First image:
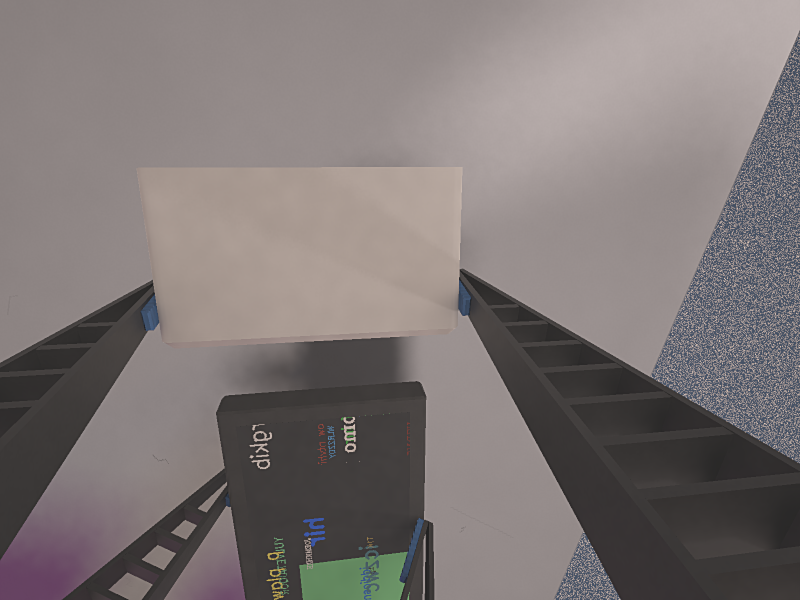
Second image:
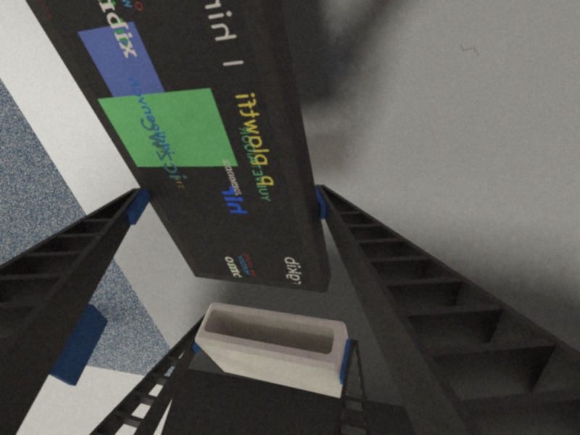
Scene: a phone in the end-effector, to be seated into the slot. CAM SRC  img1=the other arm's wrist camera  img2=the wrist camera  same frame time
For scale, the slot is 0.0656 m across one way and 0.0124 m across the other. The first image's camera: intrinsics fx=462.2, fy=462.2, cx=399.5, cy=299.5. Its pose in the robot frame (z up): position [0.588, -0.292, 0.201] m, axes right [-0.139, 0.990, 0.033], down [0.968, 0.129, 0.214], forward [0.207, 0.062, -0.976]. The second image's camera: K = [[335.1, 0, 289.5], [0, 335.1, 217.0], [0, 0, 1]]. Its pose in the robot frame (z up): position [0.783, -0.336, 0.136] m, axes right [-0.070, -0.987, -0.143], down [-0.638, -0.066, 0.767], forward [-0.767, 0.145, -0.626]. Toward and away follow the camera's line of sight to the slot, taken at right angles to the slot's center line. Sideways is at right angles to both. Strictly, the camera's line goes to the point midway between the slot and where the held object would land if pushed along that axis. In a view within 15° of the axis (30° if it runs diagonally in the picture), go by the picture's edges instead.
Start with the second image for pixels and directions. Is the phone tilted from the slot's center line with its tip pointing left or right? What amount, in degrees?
Left, 3 degrees

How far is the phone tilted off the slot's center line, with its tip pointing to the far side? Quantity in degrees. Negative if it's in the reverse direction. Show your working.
If it were straight, the phone would be seen about 38° from end-on
It's seen about 42° from end-on
Its tail end leans 42 - 38 = 4° to the far side, so its tip points to the near side
Answer: -4

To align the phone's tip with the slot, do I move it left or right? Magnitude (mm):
Left, 9.1 mm

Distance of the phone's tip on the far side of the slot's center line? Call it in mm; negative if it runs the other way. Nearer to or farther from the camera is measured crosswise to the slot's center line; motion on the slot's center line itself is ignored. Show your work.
The second image: tip at [259, 275], slot at [266, 329]
The first image: tip at [324, 395], slot at [318, 329]
Let g be the gap along the axis, d the offset away from the second image's camera, and s the offset to the right in the second image
s ≈ 9.1 mm
In the second image it looks 21.5 mm out along the axis: 0.49 g + 0.87 d - 0.05 s = 21.5
In the first image it looks 21.1 mm out along the axis: 0.95 g - 0.22 d - 0.22 s = 21.1
Solving: g = 26.7 mm, d = 10.2 mm
Answer: 10.2

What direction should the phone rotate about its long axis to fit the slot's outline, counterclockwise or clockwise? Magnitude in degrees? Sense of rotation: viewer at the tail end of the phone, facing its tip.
0 degrees

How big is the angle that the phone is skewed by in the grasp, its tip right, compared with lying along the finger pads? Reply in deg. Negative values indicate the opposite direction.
15

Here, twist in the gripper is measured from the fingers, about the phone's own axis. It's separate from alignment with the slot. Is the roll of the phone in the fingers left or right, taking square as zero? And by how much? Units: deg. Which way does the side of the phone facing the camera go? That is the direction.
Left, 23 degrees
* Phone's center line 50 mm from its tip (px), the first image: [332, 519]
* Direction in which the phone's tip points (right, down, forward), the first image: [0.00, -0.94, -0.33]
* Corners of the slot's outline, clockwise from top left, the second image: [212, 308], [335, 328], [330, 355], [202, 330]
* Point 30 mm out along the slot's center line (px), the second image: [248, 298]
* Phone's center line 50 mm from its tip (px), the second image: [224, 188]
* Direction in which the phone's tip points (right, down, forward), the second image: [0.19, 0.73, 0.65]
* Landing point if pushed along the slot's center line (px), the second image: [274, 304]
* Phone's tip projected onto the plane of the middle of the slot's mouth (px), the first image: [320, 314]
